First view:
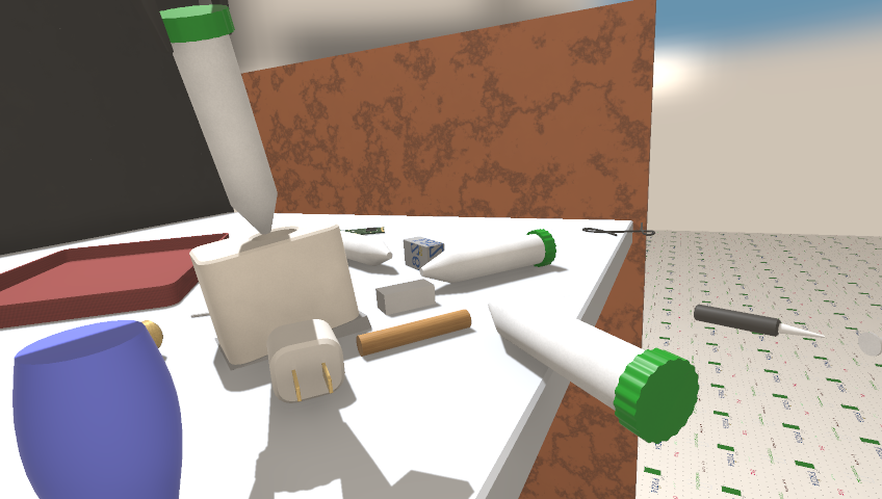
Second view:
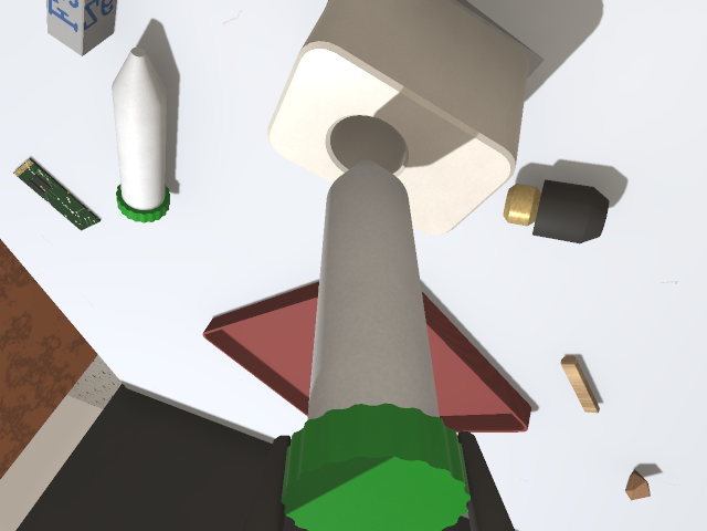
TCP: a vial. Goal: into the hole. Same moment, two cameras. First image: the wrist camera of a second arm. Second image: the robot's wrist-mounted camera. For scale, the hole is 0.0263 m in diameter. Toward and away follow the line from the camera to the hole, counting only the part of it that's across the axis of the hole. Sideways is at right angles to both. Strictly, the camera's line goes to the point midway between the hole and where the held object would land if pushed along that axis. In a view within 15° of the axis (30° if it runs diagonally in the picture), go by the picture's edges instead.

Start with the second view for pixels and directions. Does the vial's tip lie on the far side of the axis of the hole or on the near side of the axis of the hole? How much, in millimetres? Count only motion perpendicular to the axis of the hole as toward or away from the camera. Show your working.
The second view: tip at (366, 167), hole at (366, 150)
The first view: tip at (265, 231), hole at (274, 233)
Let g be the gap along the axis, d the offset away from the second view's camera, and s the offset to the right in the second view
s ≈ 2.0 mm
In the second view it looks 5.3 mm out along the axis: 0.68 g + 0.73 d - 0.01 s = 5.3
In the first view it looks 2.1 mm out along the axis: 0.98 g + 0.17 d - 0.07 s = 2.1
Solving: g = 1.2 mm, d = 6.2 mm
So: far side, 6.2 mm

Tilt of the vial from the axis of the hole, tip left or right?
left

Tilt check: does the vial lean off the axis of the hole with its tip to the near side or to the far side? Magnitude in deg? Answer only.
far side, 18 degrees
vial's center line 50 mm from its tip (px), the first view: (238, 153)
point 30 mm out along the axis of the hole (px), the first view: (260, 182)
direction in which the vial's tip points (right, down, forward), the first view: [0.05, 0.80, 0.60]
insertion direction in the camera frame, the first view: [0.16, 0.94, 0.29]
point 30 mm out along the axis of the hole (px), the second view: (341, 215)
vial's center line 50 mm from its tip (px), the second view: (368, 258)
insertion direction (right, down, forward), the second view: [0.26, -0.79, 0.55]
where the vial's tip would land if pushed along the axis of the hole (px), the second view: (367, 165)
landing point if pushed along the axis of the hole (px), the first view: (266, 233)

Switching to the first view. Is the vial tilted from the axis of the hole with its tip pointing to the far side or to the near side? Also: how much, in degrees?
far side, 21 degrees

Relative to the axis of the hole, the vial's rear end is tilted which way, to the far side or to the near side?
near side

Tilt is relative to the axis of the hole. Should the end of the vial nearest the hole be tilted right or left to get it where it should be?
left

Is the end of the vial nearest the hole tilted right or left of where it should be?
right
